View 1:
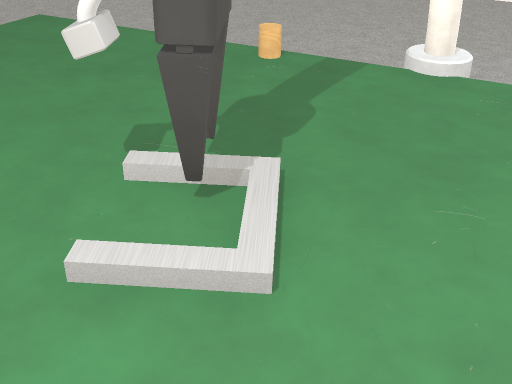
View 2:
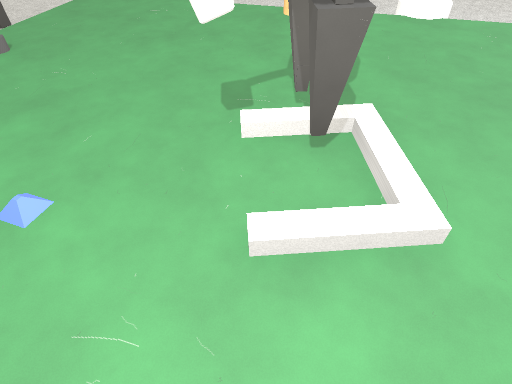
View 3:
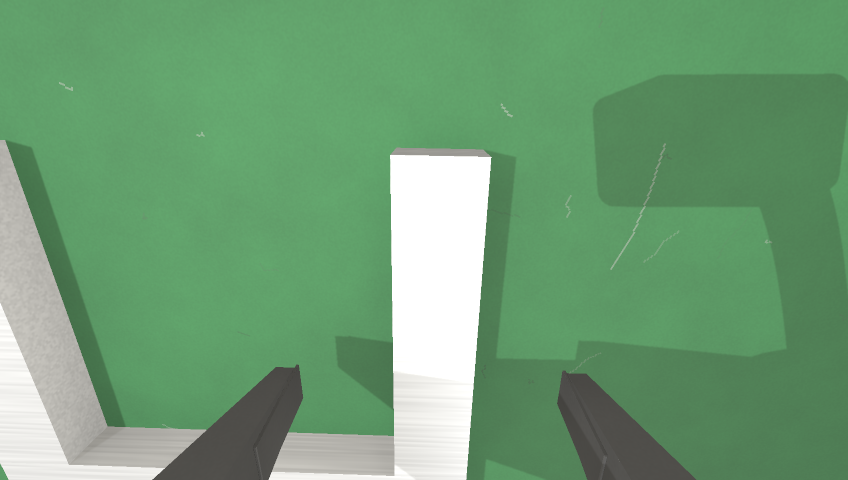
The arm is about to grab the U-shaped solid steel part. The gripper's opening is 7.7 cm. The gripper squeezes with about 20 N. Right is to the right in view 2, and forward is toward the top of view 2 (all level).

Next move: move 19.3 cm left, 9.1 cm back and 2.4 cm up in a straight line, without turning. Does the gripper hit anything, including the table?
No
